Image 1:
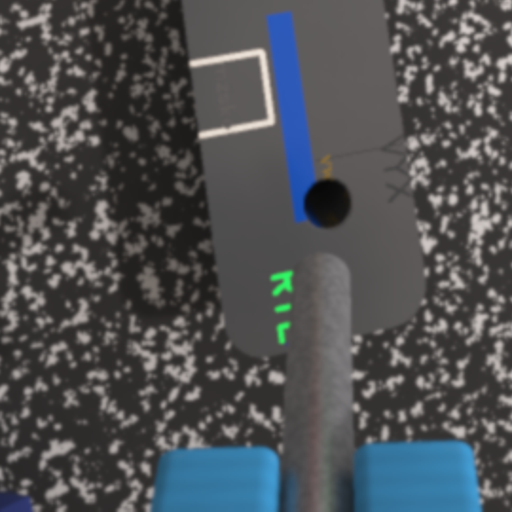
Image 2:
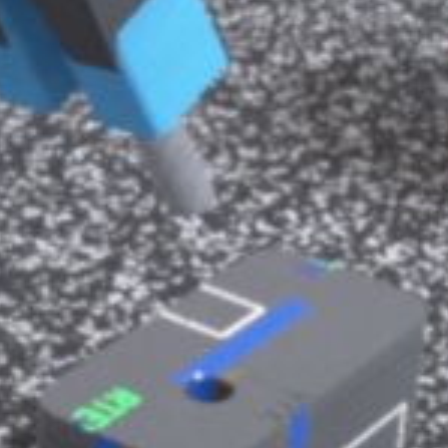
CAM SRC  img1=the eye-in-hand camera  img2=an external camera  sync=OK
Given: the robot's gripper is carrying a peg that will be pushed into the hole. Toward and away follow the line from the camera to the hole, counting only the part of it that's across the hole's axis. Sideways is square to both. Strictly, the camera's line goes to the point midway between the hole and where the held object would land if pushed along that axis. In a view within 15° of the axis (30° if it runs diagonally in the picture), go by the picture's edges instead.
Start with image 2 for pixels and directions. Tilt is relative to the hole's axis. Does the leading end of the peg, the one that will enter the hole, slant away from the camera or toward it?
away

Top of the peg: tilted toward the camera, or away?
Toward

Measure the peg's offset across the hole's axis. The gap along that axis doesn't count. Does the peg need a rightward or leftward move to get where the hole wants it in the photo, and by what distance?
Rightward, 3.3 mm

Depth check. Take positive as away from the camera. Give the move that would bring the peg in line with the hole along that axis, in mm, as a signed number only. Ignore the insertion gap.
-2.3

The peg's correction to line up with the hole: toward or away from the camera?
Toward

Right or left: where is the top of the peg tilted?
left

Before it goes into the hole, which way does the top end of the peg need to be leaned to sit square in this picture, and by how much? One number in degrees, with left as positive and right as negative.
-23°

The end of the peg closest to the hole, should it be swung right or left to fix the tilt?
It should be swung left.
